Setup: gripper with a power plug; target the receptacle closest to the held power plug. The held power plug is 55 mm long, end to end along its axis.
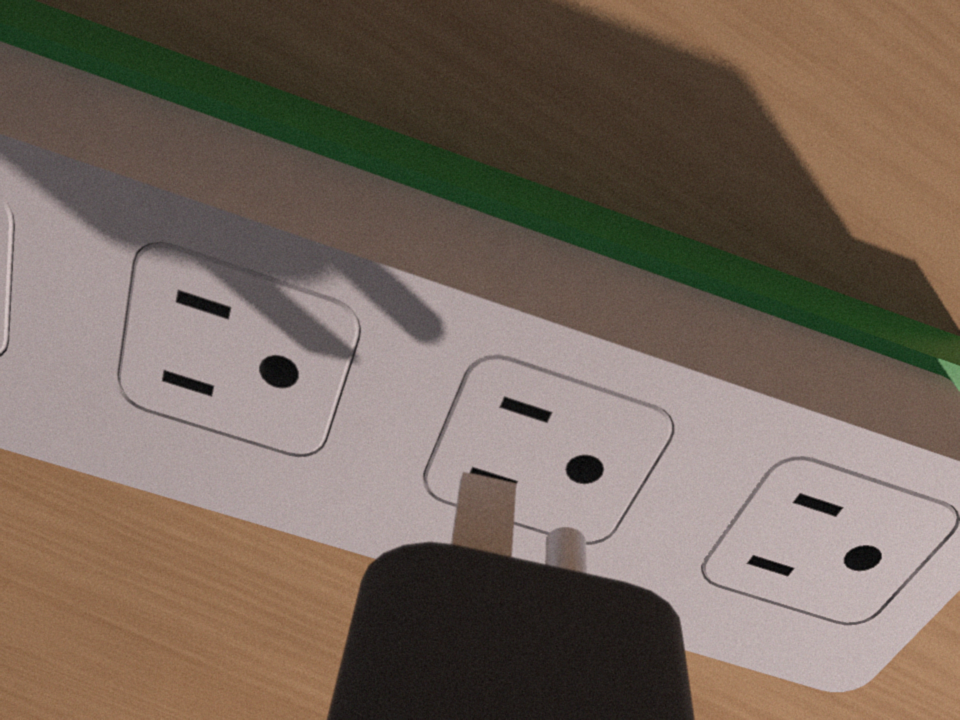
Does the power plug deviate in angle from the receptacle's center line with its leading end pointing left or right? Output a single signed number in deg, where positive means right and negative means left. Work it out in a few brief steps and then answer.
Leading end at (517, 527)
20 mm back along its center line: (509, 673)
If it were straight, that would be at (512, 669)
The difference has a component of 3.1 px left
At about 10.08 px/mm, that's 3.1 / 10.08 = 0.3 mm
Its rear end leans asin(0.3 / 20) = 1° that way, so its leading end points right
=> +1
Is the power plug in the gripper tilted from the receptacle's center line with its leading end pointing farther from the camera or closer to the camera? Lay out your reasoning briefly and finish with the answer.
Leading end at (517, 527)
20 mm back along its center line: (509, 673)
If it were straight, that would be at (512, 669)
The difference has a component of 4.7 px farther from the camera
At about 6.5 px/mm, that's 4.7 / 6.5 = 0.7 mm
Its rear end leans asin(0.7 / 20) = 2° that way, so its leading end points closer to the camera
=> Closer
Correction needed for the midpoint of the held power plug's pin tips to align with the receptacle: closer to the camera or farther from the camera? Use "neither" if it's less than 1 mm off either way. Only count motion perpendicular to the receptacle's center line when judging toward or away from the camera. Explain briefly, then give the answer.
Leading end at (517, 527), receptacle at (544, 456)
Gap along the axis ≈ 15.6 mm
Pushed straight in, it lands at (521, 445)
Its miss has a component of 10.5 px closer to the camera
Scale that way ≈ 5.83 px/mm
Offset = 10.5 / 5.83 = 1.8 mm
=> Farther
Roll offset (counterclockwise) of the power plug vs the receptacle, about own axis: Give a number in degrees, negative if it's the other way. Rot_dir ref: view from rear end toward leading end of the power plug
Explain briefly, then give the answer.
Across its leading end, its midline runs from (450, 512) to (584, 542)
Matched to the receptacle, that would run from (452, 507) to (581, 547)
So it's rolled about 6° counterclockwise
=> +6
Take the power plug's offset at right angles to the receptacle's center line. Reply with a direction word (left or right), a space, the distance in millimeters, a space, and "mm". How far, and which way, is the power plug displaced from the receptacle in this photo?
left 3.2 mm
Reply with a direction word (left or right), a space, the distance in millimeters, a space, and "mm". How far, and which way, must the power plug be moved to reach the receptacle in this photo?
right 3.2 mm
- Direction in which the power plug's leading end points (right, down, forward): [0.08, -0.57, 0.82]
